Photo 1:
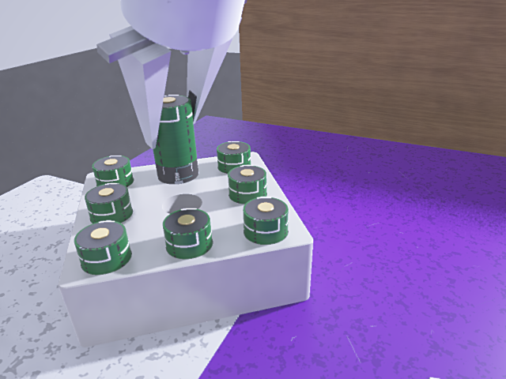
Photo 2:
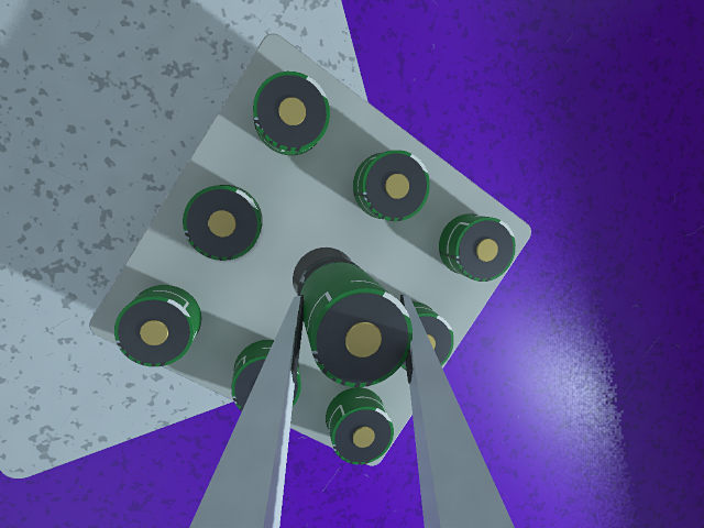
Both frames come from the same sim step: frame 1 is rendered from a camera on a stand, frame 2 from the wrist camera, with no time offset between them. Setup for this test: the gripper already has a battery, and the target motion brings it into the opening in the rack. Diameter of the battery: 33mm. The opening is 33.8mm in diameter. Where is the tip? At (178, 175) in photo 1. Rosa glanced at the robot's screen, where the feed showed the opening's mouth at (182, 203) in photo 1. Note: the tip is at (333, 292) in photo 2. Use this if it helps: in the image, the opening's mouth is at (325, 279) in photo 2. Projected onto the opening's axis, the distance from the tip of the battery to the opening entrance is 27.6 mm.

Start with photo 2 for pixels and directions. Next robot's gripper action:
It's lined up and straight, so guide it straight in.
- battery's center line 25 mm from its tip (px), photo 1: (174, 146)
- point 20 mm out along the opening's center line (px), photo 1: (179, 183)
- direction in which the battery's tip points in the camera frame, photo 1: [0.03, 0.87, 0.49]
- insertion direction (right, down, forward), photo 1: [0.03, 0.87, 0.50]
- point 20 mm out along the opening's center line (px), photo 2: (330, 288)
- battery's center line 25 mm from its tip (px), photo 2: (343, 307)
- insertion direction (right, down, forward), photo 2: [-0.20, -0.18, 0.96]
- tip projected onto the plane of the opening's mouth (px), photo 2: (325, 279)
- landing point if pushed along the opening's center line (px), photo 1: (182, 203)
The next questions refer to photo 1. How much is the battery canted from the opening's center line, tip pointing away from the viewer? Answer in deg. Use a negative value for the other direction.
-0.1
